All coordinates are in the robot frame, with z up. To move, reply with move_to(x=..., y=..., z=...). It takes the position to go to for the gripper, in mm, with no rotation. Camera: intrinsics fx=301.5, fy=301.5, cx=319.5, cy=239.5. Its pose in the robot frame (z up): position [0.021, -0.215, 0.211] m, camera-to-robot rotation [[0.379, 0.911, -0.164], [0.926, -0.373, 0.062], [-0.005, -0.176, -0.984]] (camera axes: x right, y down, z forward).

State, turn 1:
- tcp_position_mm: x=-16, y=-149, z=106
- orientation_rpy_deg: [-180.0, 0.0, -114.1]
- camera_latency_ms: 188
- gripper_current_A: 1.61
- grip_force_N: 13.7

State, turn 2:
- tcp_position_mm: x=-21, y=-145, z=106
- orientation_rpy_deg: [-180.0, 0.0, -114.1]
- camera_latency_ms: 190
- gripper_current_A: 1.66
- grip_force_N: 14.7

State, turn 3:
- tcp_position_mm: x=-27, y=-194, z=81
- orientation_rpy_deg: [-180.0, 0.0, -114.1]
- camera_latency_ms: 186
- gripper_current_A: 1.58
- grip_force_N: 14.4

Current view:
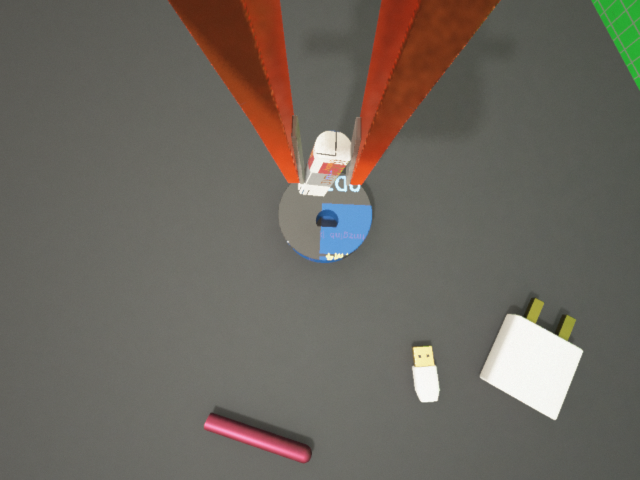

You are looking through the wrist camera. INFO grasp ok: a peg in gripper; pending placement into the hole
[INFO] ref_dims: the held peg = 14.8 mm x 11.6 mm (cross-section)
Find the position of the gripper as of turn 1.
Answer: x=-16, y=-149, z=106

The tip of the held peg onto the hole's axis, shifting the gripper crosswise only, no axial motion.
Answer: move_to(x=-18, y=-189, z=81)

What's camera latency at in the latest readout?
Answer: 186 ms

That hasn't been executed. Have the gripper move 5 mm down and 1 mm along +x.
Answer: move_to(x=-26, y=-194, z=76)
